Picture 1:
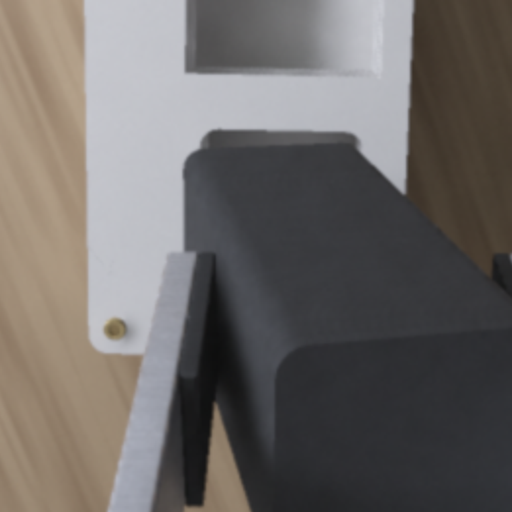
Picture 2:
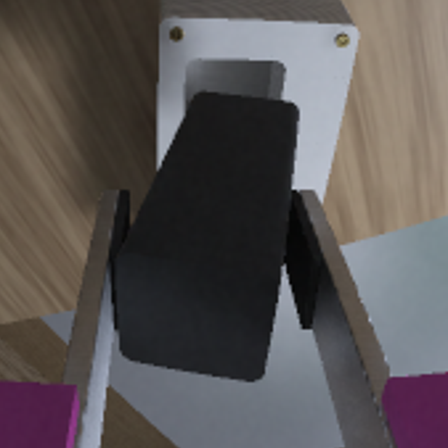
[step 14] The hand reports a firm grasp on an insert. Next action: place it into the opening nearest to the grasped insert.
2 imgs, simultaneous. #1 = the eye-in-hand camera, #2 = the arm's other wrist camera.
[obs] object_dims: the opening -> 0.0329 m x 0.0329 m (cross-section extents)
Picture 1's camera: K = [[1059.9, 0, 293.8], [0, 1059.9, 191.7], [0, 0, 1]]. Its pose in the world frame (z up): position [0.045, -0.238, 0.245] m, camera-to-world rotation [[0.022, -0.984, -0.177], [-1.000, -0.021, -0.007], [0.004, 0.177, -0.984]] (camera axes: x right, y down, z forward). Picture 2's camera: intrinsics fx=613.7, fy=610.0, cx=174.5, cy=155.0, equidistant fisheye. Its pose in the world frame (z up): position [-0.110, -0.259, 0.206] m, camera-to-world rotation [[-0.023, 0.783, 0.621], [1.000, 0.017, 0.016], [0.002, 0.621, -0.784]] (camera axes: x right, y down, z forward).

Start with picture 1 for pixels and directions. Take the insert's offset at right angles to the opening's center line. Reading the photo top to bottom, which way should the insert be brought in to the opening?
Toward the bottom
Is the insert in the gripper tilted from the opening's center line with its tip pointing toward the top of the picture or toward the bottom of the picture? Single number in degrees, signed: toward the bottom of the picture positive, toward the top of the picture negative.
-8
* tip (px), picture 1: (272,231)
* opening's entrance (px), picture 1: (280,211)
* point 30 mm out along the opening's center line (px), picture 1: (278,244)
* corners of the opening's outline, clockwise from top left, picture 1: (199,128), (364,132), (358,291), (198,287)
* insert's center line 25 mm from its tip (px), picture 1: (304,285)
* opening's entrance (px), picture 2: (233,101)
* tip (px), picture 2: (242,143)
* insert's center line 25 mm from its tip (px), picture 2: (230,187)
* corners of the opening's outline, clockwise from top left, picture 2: (185,58), (287,61), (275,141), (182,139)
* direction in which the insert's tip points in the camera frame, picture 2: [0.22, -0.49, 0.84]
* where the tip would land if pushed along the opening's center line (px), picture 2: (236,103)
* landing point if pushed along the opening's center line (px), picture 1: (274,207)
